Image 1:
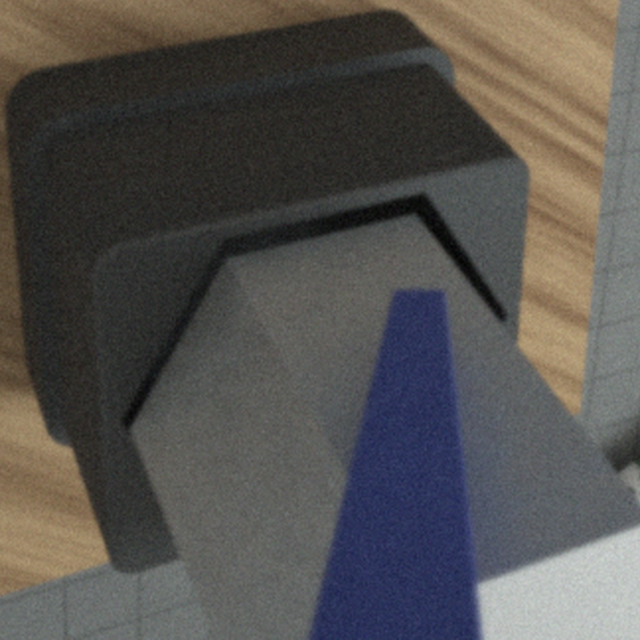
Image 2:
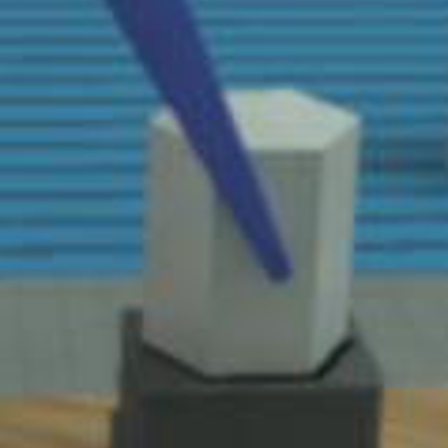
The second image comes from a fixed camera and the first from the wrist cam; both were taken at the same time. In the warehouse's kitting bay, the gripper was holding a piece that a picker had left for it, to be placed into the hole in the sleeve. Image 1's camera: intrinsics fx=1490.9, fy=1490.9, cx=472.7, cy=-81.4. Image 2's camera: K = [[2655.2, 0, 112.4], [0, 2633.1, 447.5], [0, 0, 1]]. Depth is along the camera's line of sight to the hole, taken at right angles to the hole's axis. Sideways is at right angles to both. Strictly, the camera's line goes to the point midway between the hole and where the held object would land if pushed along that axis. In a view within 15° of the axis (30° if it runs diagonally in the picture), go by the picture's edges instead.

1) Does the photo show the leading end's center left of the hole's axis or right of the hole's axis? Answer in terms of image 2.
left

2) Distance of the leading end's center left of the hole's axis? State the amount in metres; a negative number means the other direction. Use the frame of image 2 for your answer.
0.0010

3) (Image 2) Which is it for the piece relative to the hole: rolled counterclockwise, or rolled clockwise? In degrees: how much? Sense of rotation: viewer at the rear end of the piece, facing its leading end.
0.0°

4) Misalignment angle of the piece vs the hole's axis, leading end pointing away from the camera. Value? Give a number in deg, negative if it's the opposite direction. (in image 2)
0.2
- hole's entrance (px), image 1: (325, 365)
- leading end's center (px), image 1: (321, 375)
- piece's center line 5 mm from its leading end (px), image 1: (338, 405)
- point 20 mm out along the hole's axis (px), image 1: (399, 489)
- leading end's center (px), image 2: (244, 337)
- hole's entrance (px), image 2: (249, 343)
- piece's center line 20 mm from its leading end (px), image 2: (249, 246)
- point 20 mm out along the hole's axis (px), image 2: (253, 252)
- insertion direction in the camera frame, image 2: [-0.02, 0.90, 0.43]
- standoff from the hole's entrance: 0.0014 m
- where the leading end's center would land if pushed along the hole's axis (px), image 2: (244, 344)
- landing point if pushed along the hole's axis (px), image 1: (317, 367)
